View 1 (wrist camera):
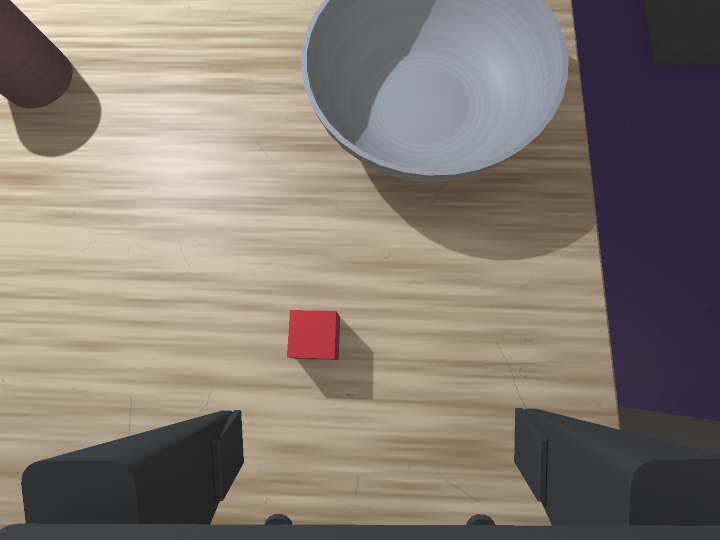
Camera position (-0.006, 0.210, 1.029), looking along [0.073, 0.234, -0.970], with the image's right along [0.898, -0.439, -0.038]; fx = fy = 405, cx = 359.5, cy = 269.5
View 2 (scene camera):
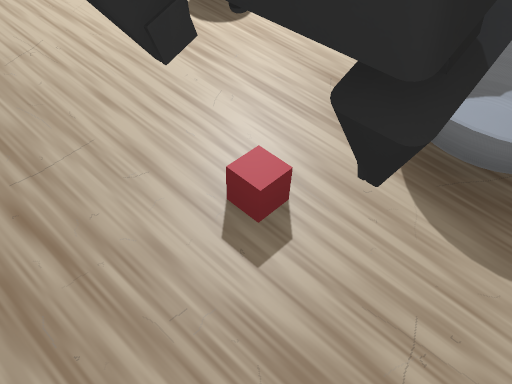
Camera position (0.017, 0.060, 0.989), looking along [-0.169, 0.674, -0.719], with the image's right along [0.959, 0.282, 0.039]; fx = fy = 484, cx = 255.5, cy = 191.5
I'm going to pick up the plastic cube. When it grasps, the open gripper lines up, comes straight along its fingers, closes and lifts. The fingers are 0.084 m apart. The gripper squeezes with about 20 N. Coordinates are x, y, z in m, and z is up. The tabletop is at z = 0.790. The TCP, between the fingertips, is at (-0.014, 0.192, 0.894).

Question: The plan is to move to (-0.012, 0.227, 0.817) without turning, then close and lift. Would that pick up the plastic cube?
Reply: No

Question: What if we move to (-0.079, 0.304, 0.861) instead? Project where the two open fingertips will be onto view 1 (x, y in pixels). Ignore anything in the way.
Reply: (39, 251) and (226, 247)

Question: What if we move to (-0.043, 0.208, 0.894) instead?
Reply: (142, 430) and (407, 428)
